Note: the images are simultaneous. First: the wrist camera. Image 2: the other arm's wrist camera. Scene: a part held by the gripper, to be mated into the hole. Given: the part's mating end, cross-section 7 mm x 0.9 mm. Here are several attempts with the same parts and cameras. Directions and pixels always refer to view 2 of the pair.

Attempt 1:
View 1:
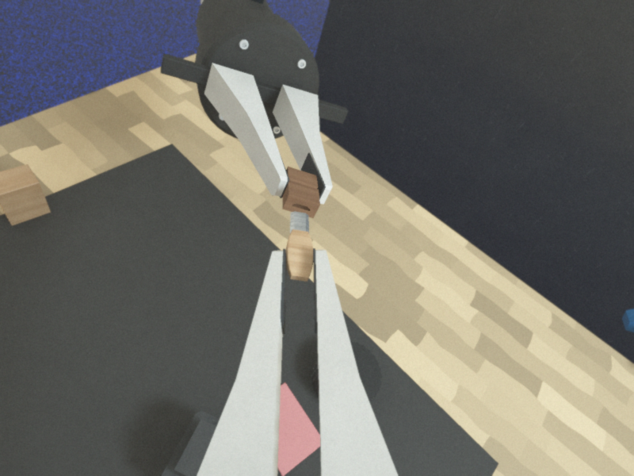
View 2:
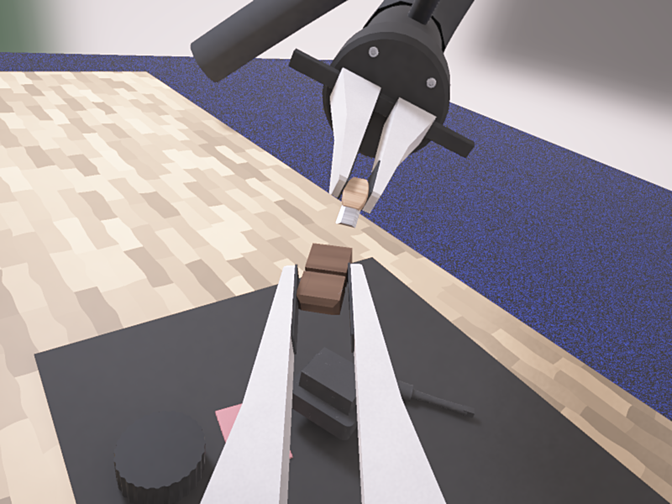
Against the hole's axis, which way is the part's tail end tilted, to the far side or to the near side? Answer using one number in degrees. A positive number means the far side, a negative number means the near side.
7
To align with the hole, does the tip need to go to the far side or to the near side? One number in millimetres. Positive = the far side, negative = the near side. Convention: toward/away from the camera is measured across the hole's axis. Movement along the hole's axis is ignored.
4.3
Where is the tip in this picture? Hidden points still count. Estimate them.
(345, 224)

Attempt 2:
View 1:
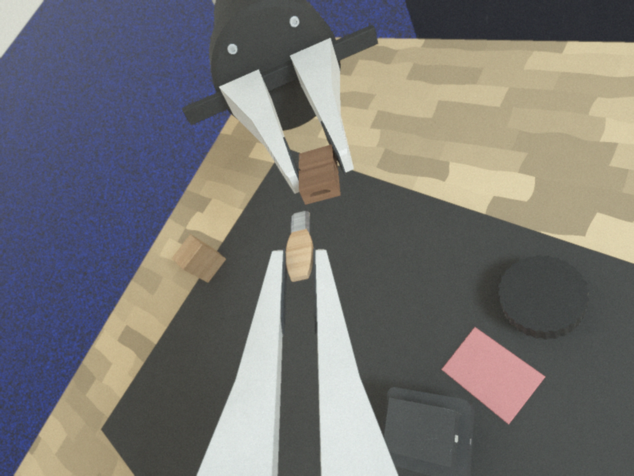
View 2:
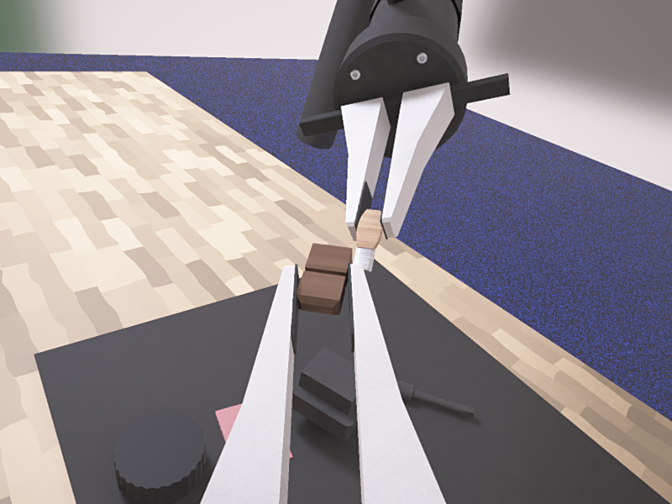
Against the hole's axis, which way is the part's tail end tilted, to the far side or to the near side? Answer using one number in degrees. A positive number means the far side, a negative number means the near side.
0
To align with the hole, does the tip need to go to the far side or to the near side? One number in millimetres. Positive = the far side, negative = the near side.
-5.1
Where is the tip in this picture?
(361, 270)

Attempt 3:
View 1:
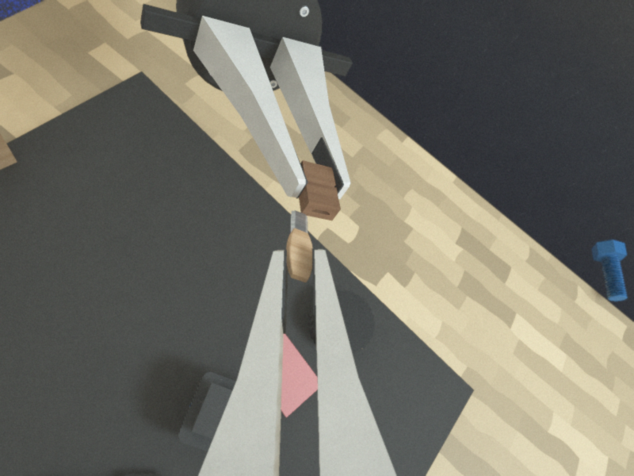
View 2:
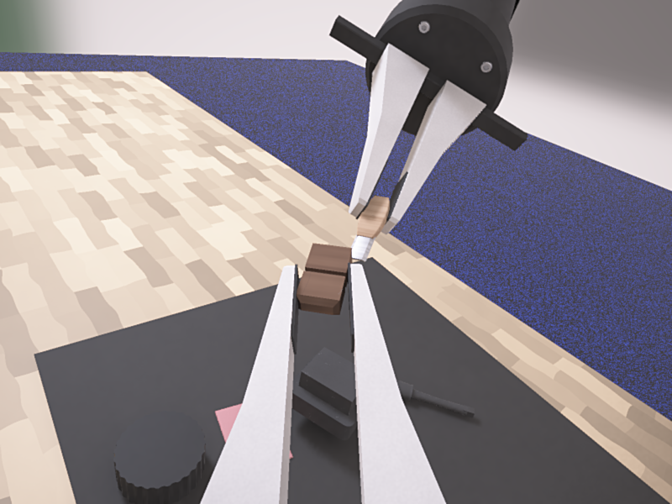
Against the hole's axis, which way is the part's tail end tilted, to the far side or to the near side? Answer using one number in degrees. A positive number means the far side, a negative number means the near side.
-6
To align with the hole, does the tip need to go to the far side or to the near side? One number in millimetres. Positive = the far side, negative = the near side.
-0.8
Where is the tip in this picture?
(355, 259)

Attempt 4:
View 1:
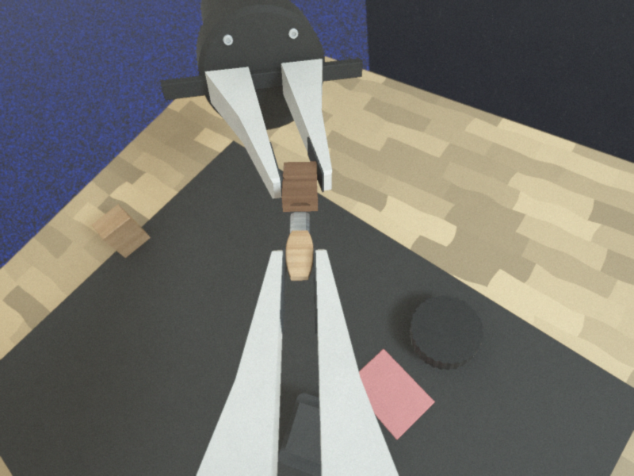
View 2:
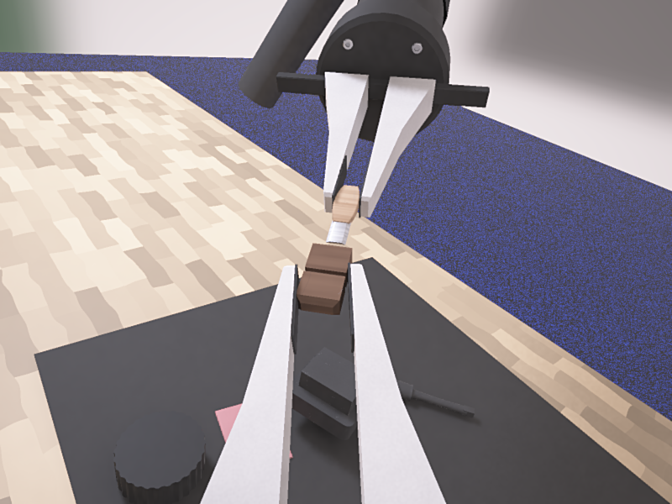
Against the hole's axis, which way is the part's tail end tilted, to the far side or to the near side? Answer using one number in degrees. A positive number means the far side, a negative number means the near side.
0
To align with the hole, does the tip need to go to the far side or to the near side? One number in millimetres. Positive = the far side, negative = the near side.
0.0
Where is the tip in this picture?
(335, 242)

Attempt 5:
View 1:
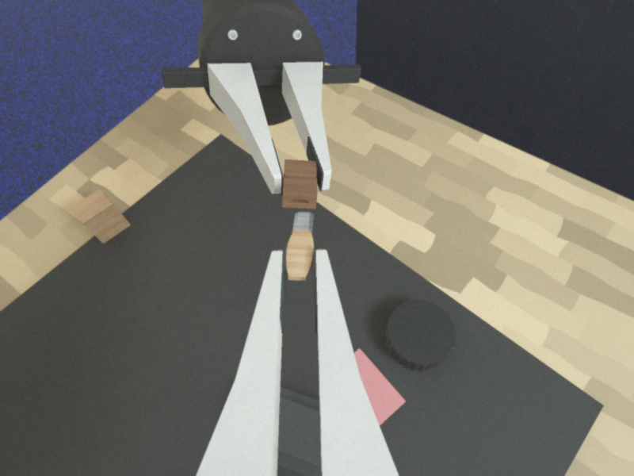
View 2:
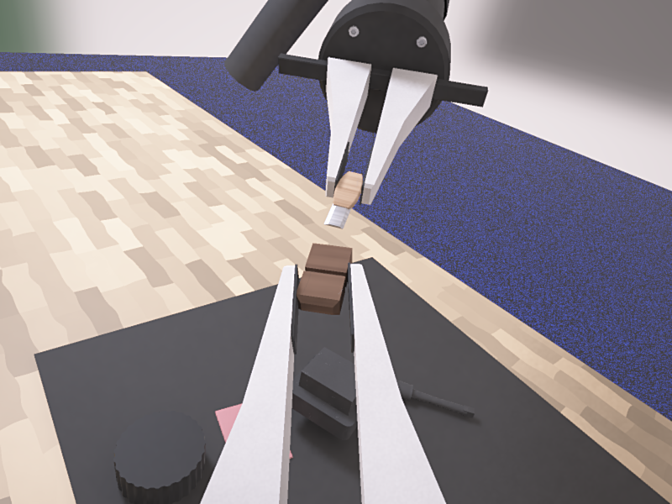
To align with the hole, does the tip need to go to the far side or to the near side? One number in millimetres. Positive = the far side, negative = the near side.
2.6
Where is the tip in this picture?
(333, 225)
